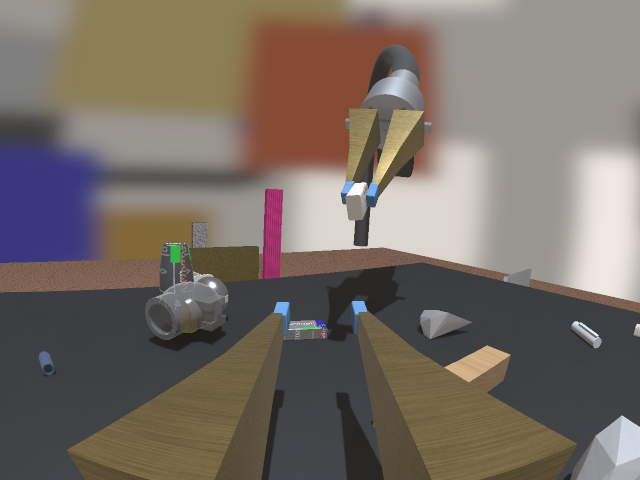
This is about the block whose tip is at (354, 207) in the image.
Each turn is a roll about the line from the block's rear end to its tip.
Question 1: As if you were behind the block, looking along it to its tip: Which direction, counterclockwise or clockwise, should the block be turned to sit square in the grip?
counterclockwise
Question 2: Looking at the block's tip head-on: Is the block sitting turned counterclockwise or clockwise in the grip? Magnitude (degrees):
7 degrees counterclockwise
